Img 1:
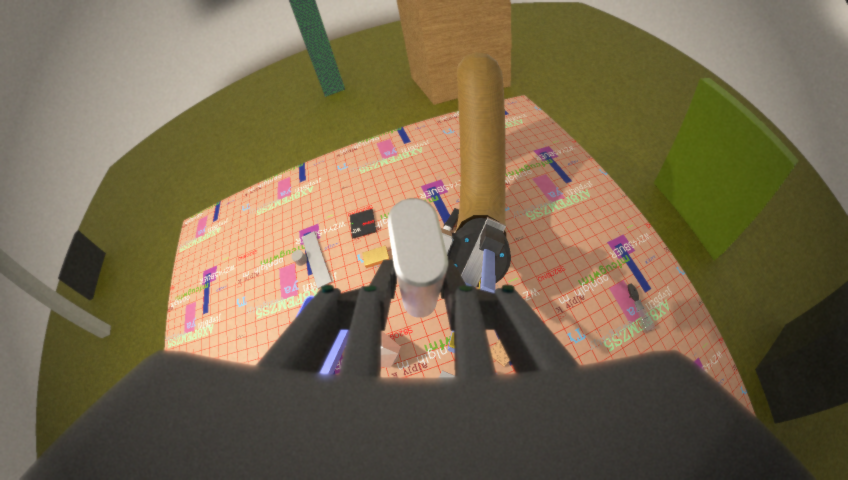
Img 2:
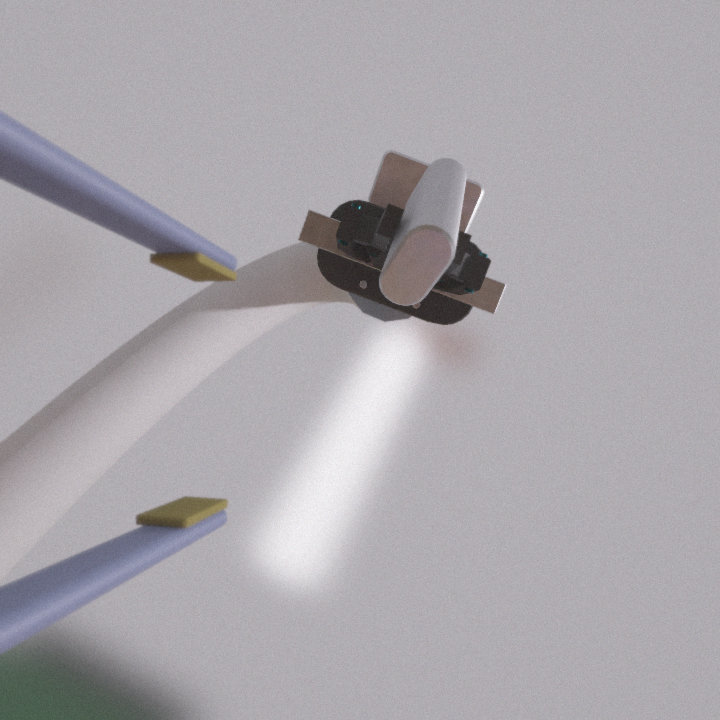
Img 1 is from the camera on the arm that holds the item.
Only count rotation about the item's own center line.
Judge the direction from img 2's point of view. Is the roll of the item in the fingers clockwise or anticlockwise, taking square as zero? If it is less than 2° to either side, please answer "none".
Clockwise

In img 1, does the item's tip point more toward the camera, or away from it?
Away

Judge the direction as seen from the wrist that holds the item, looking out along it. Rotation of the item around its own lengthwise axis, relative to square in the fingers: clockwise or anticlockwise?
Anticlockwise

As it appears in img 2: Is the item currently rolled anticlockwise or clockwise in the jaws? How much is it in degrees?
Clockwise, 10°

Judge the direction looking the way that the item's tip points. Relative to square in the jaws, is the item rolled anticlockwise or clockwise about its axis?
Anticlockwise
